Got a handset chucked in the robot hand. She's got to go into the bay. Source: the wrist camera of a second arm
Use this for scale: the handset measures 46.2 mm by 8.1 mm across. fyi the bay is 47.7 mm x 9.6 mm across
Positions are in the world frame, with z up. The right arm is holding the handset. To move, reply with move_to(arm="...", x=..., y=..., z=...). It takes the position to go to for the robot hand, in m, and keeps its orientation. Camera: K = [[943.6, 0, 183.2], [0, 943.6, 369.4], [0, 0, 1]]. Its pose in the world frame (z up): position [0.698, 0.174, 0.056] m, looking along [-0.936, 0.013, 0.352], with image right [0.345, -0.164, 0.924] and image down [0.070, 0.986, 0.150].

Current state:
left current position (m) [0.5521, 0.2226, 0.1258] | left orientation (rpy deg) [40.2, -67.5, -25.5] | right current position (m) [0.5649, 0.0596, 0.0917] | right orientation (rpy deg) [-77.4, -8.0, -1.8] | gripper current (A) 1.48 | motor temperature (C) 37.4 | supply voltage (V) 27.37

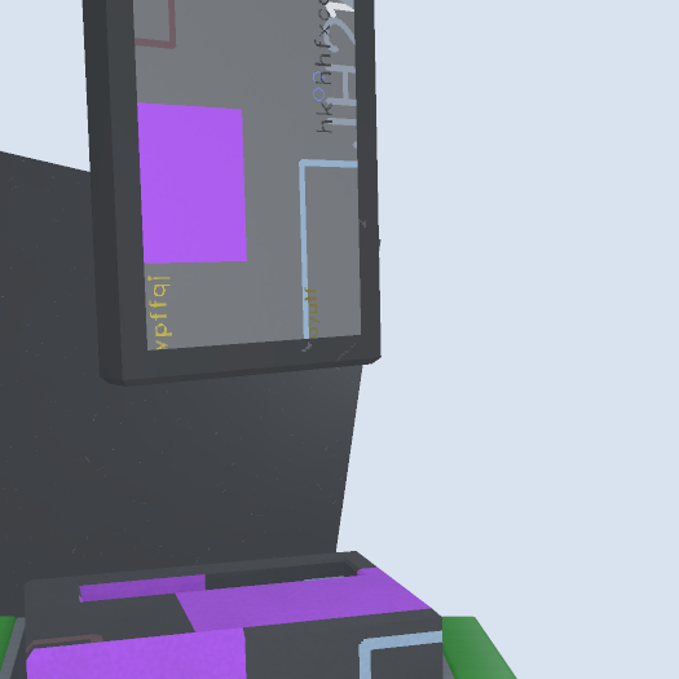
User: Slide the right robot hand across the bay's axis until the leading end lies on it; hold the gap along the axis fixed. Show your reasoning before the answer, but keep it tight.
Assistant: Now at [0.5649, 0.0596, 0.0917]
Move by [-0.0135, 0.0001, -0.0003]
x: 0.5649 - 0.0135 = 0.5514
y: 0.0596 + 0.0001 = 0.0597
z: 0.0917 - 0.0003 = 0.0914
Final answer: move_to(arm="right", x=0.5514, y=0.0597, z=0.0914)
